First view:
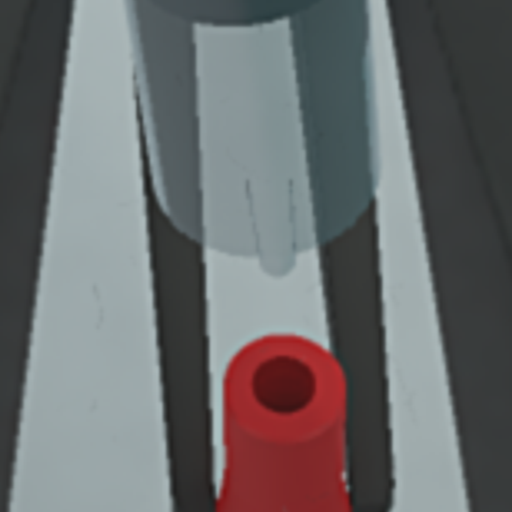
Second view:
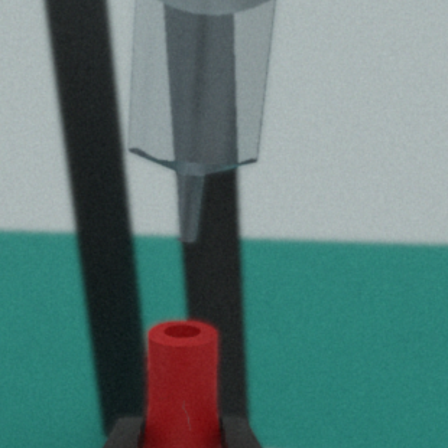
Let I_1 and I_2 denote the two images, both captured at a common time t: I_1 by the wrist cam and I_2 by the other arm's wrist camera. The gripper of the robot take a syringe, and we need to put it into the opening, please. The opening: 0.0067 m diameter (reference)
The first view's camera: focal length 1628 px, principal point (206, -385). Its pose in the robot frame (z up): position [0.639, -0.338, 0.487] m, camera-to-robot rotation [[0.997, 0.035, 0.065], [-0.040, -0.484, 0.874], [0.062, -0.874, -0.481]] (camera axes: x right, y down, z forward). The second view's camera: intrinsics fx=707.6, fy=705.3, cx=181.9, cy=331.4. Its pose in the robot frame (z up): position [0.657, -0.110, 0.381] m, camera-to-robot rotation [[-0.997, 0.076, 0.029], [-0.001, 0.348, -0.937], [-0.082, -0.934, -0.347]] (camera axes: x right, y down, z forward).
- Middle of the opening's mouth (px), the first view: (283, 384)
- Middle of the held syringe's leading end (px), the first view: (278, 262)
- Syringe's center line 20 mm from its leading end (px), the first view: (261, 118)
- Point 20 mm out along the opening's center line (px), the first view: (284, 250)
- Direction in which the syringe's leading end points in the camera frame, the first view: [0.10, 0.86, 0.49]
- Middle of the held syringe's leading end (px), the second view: (185, 240)
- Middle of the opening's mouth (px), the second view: (182, 331)
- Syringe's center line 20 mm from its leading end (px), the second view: (195, 118)
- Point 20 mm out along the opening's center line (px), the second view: (182, 222)
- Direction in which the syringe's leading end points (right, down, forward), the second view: [-0.08, 0.94, 0.34]
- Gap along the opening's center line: 17.2 mm
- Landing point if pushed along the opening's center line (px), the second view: (185, 333)
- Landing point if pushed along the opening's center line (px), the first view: (278, 375)

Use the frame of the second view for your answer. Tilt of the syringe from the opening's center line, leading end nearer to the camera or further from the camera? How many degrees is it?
1 deg nearer

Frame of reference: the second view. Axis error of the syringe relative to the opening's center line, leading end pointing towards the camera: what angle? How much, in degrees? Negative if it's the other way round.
+1

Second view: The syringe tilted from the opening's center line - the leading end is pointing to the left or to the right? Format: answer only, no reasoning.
Left

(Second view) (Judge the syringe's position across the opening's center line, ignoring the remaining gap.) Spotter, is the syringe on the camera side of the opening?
Yes

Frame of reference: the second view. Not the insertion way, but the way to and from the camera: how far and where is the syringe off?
1.0 mm too close to the camera

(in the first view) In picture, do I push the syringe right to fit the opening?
Yes
